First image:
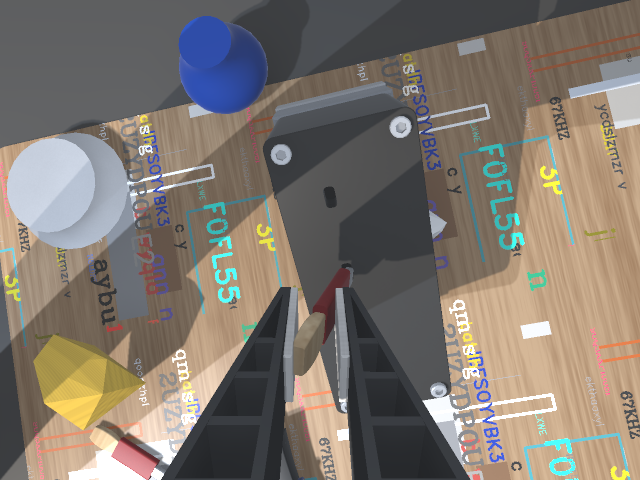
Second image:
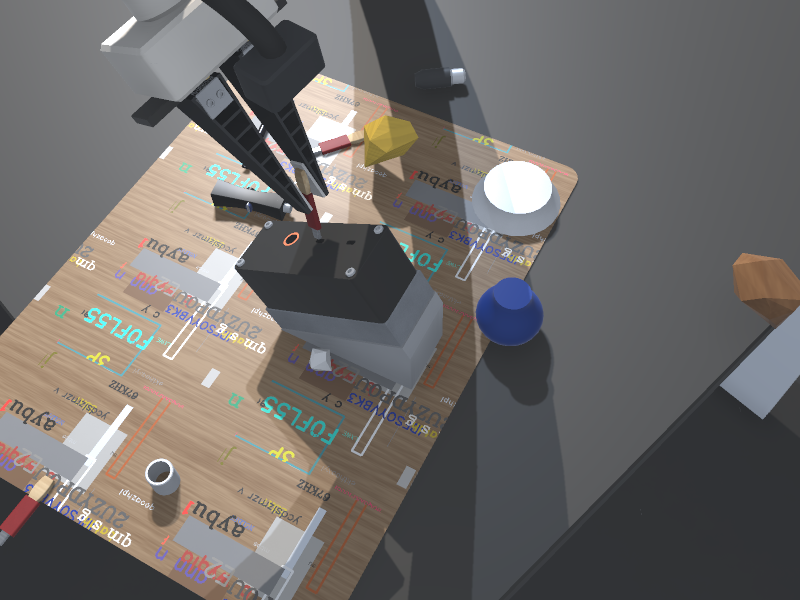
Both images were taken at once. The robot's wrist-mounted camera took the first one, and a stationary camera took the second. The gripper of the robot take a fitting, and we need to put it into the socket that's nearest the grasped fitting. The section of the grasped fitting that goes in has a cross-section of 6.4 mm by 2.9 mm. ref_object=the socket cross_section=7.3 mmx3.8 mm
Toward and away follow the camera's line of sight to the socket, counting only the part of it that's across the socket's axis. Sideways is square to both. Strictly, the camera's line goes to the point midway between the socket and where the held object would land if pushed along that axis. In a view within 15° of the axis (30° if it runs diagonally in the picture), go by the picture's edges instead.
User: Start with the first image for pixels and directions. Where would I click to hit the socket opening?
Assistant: (347, 272)
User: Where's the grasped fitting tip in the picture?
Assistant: (348, 275)
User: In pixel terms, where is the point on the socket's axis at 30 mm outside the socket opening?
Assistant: (354, 322)
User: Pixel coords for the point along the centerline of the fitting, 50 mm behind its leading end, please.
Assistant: (299, 357)
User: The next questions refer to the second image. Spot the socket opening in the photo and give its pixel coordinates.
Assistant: (320, 240)
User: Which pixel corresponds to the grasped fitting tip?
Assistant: (317, 237)
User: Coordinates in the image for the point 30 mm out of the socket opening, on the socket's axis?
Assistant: (297, 209)
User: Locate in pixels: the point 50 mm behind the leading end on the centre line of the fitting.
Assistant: (299, 171)
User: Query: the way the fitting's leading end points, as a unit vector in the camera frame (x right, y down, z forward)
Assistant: [0.18, 0.81, 0.56]
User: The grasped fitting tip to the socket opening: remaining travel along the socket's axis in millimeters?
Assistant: 3.7 mm
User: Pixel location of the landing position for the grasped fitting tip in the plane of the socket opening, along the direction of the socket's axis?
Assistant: (320, 241)
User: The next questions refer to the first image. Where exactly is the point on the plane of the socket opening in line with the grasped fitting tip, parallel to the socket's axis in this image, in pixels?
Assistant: (348, 270)
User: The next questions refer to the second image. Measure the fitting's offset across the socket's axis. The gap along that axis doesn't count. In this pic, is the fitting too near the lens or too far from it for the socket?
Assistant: Too near
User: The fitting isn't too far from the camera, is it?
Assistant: No, it isn't.
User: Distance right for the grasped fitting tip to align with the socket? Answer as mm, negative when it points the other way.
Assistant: 0.0
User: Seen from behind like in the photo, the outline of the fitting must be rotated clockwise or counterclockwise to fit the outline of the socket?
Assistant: counterclockwise
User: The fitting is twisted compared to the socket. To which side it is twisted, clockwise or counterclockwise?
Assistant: Clockwise
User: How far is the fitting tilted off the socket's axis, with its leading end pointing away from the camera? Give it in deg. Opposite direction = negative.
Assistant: -1
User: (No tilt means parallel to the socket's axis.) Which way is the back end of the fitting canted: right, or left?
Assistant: It's canted right.
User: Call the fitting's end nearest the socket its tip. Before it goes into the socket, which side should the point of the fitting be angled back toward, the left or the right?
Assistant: It should be angled back toward the right.
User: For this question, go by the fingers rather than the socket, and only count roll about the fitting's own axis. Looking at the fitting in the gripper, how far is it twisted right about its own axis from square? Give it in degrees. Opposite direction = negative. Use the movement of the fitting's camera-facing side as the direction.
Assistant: -3
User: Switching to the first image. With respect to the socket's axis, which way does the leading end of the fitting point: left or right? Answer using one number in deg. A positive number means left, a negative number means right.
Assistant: -17
